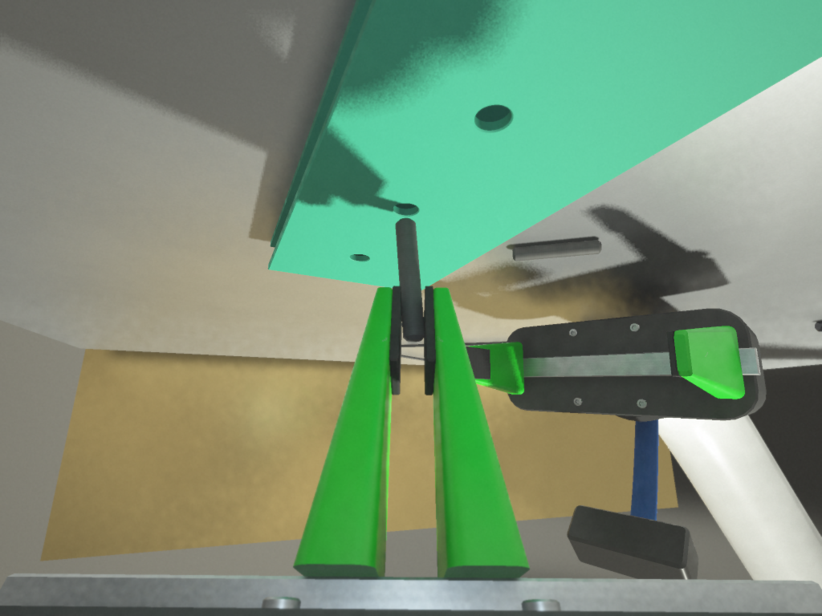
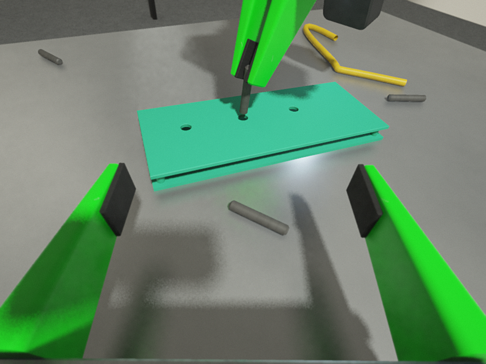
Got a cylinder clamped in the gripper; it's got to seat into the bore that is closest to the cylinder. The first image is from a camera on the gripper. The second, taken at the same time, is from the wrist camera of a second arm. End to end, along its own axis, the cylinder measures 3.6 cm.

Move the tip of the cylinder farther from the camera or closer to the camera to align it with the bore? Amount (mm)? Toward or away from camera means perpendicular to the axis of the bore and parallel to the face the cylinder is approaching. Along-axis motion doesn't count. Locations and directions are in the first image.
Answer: 0 mm
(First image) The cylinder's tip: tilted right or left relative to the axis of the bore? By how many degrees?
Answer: Left, 4.6 deg
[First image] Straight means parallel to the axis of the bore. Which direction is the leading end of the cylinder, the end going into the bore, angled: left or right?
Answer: left
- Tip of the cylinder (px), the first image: (405, 220)
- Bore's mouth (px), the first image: (405, 210)
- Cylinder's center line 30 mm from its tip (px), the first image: (412, 318)
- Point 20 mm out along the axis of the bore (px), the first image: (404, 272)
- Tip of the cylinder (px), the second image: (243, 112)
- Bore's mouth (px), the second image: (242, 117)
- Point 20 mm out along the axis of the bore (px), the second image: (244, 93)
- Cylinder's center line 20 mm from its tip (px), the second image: (246, 88)
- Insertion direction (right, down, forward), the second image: [-0.05, 0.69, 0.72]
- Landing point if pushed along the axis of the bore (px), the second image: (242, 117)
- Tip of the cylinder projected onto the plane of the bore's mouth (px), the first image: (405, 209)
